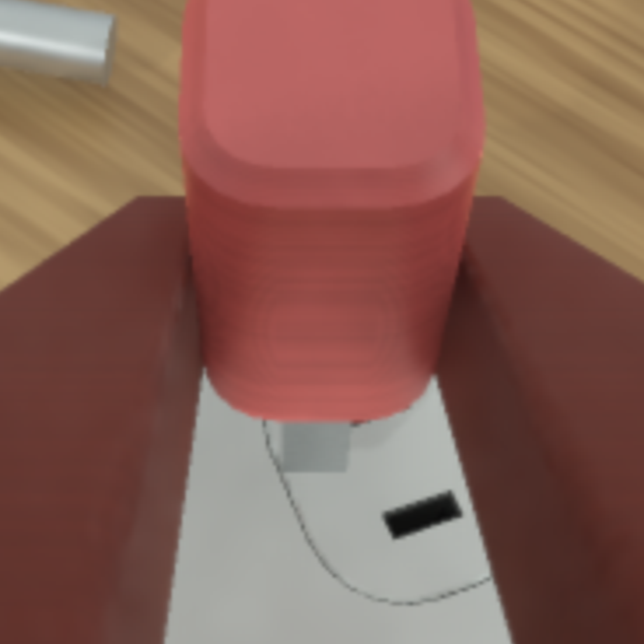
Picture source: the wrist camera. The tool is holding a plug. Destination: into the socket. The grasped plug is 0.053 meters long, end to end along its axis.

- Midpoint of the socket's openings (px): [396, 459]
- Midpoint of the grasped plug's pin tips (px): [313, 408]
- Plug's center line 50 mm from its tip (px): [329, 83]
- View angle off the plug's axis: 26°
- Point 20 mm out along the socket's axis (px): [438, 361]
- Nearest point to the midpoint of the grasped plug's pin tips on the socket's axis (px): [401, 448]
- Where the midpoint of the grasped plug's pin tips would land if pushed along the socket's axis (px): [310, 420]
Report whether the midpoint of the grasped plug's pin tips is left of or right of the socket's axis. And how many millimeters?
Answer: Left, 10 mm
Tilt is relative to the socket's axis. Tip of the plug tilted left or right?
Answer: Right
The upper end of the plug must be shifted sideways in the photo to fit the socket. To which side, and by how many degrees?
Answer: Right, 5°
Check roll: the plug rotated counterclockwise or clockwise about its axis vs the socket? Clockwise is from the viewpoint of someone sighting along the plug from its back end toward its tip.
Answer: Clockwise
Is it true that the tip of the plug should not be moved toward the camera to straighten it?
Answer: No
